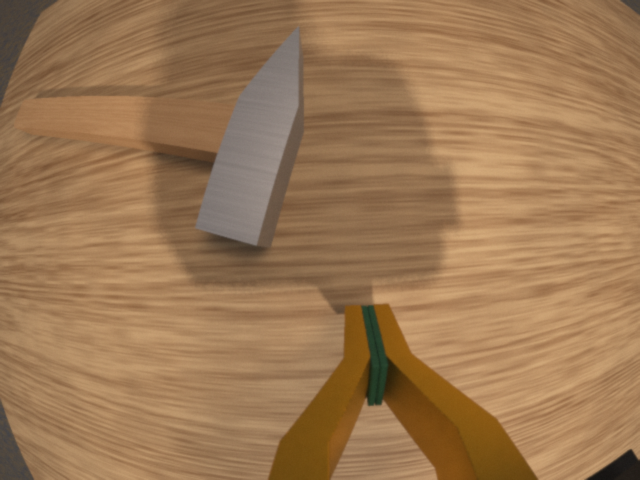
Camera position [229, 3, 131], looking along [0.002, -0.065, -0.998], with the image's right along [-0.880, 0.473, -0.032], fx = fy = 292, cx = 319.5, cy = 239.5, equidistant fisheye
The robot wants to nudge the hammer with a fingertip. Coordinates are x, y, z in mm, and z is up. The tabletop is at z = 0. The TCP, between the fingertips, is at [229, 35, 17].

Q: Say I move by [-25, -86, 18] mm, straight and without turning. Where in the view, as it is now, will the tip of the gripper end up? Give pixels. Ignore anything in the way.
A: [317, 94]

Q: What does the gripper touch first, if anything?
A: Nothing
